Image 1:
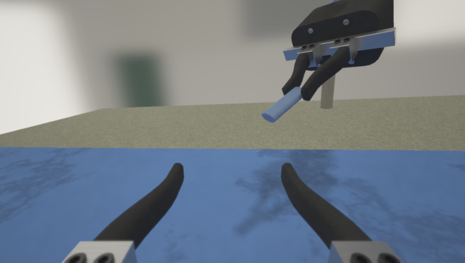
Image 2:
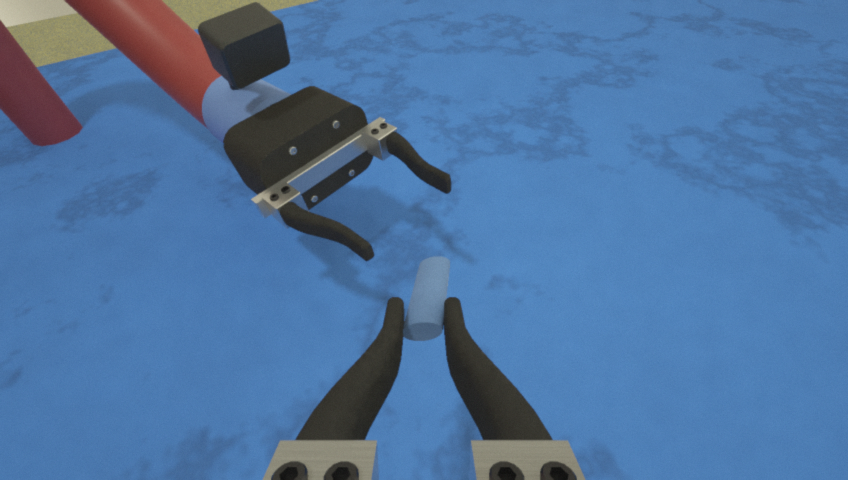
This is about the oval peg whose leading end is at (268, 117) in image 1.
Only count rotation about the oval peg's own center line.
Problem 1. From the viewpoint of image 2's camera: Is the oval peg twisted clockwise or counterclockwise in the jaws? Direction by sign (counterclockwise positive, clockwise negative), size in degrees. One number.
14.5
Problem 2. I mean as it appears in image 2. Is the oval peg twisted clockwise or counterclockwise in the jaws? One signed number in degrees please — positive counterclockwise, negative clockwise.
14.5
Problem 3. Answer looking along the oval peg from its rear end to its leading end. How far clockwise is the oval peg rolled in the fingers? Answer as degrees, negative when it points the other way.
-14.5
